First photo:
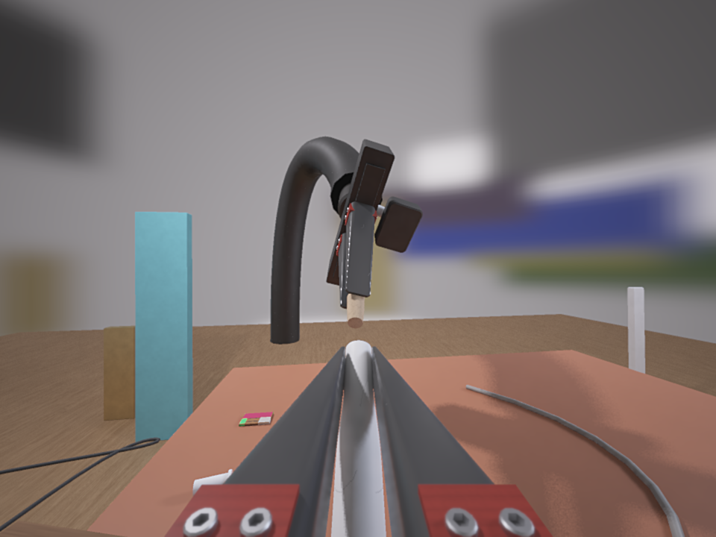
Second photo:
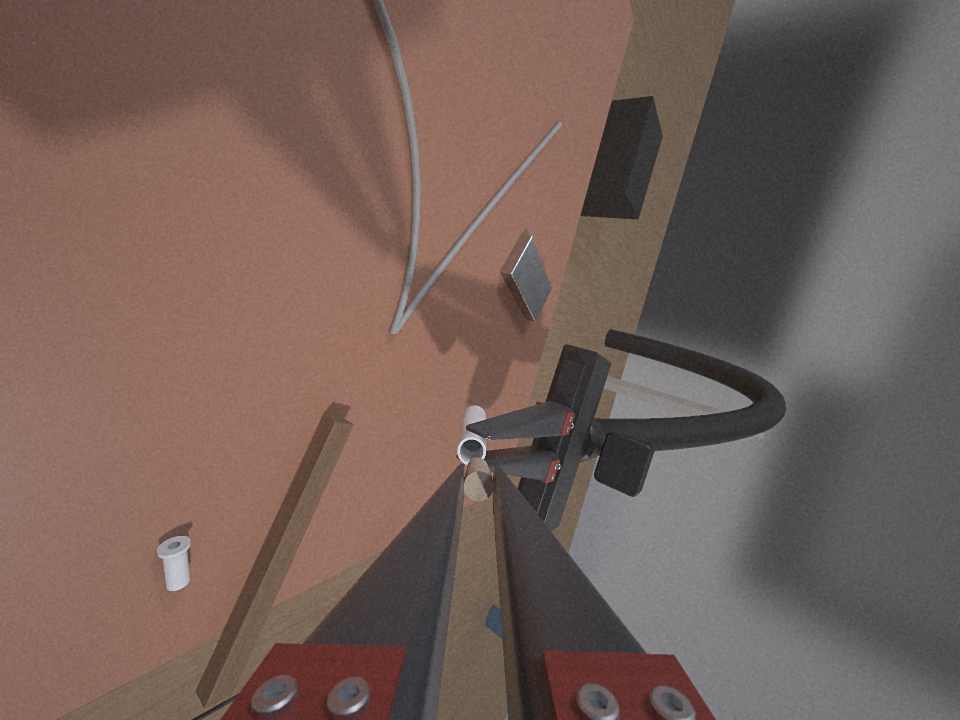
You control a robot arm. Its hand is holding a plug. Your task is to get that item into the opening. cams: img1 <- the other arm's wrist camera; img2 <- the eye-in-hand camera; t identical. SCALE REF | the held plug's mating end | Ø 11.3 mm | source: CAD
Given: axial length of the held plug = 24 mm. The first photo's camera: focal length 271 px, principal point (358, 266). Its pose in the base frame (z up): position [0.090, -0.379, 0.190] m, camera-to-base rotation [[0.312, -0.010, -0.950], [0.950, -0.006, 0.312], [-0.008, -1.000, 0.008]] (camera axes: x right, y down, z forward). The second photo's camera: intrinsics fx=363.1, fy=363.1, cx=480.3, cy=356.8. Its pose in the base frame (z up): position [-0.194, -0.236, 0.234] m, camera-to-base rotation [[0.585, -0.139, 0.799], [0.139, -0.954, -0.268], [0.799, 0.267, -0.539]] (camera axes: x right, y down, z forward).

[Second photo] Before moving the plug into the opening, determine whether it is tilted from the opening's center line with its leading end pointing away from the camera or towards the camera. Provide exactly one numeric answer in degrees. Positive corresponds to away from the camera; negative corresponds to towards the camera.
0

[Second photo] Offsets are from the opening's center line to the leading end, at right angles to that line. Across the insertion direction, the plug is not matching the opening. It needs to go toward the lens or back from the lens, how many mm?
Toward the lens, 3.0 mm.

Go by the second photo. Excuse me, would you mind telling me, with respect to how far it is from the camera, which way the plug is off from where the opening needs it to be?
Too far from the camera
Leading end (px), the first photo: (355, 322)
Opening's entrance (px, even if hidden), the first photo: (358, 349)
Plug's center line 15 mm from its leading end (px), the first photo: (355, 306)
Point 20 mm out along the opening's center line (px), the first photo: (358, 324)
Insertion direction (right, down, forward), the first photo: [0.00, 0.54, -0.84]
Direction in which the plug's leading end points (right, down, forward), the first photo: [-0.01, 0.56, -0.83]
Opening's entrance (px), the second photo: (471, 451)
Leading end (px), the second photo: (477, 467)
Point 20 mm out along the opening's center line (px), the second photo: (470, 462)
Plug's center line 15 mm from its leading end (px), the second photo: (478, 478)
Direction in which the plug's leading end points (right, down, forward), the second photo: [-0.03, 0.00, 1.00]
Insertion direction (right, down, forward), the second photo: [0.00, 0.00, 1.00]
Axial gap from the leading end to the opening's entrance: 17.3 mm
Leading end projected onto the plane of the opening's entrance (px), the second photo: (477, 457)
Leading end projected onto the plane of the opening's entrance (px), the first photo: (354, 344)

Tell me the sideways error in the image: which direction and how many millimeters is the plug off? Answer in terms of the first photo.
Left, 2.1 mm

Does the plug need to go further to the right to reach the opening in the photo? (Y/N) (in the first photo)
Y
